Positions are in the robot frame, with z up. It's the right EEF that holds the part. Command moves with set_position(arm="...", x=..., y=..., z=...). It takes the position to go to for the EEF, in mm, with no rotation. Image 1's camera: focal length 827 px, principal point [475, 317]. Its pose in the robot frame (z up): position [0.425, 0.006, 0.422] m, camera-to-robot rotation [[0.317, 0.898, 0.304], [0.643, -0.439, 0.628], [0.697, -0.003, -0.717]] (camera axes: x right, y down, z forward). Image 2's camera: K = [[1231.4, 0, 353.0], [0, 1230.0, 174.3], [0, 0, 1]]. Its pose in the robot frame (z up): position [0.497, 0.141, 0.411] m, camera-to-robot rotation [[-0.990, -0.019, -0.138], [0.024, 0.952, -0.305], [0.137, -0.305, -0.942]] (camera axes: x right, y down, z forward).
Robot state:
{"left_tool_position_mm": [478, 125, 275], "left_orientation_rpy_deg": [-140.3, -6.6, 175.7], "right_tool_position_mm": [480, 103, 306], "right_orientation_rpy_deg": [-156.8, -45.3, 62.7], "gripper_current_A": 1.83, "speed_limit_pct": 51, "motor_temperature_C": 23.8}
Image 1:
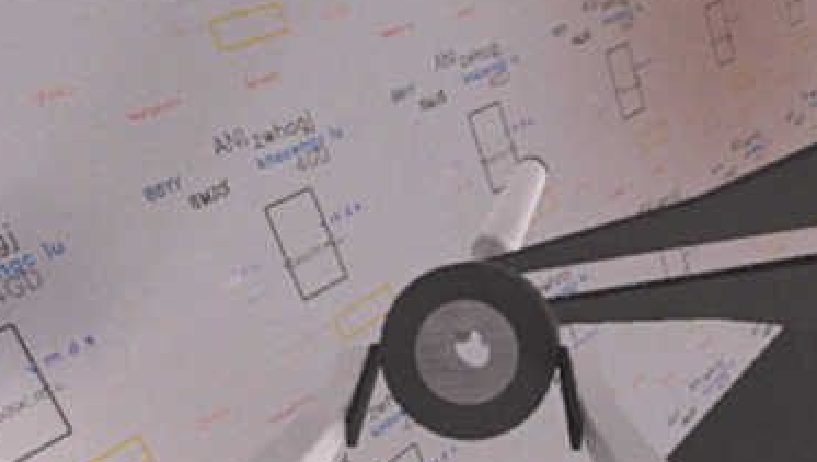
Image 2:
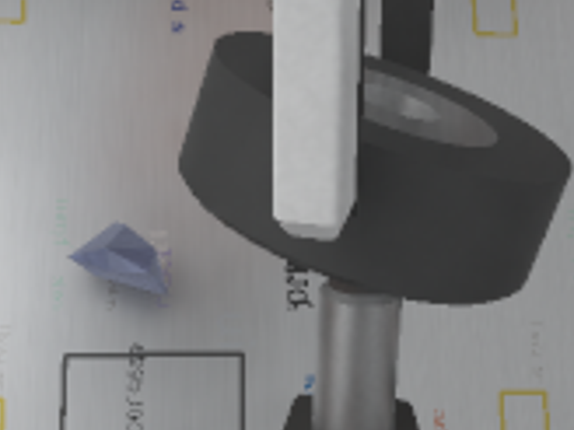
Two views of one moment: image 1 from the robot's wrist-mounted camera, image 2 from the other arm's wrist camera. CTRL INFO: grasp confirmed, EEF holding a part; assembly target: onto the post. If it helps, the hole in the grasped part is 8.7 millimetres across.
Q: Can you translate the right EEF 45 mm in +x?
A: set_position(arm="right", x=525, y=103, z=306)

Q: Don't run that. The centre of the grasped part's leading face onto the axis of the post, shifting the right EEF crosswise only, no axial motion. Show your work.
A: Now at [480, 103, 306]
Move by [-2, -3, -4]
x: 480 - 2 = 478
y: 103 - 3 = 100
z: 306 - 4 = 302
Final answer: set_position(arm="right", x=478, y=100, z=302)
